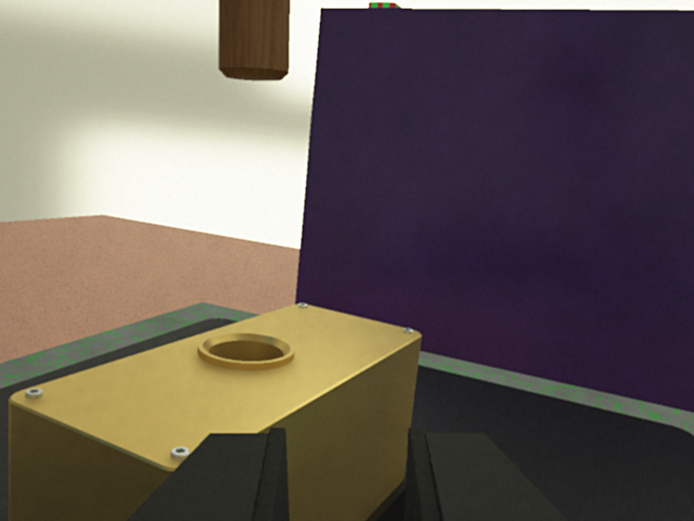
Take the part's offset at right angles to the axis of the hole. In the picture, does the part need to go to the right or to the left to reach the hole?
It needs to go to the right.
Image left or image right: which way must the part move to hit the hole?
Image right
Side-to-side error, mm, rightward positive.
-3.6 mm
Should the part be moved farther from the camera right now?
Yes
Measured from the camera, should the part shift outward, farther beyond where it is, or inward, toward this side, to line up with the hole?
Outward
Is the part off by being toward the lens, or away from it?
Toward the lens, 3.9 mm.
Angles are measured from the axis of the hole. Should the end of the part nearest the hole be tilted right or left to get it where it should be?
left
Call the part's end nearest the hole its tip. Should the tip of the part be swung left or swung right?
It should be swung left.
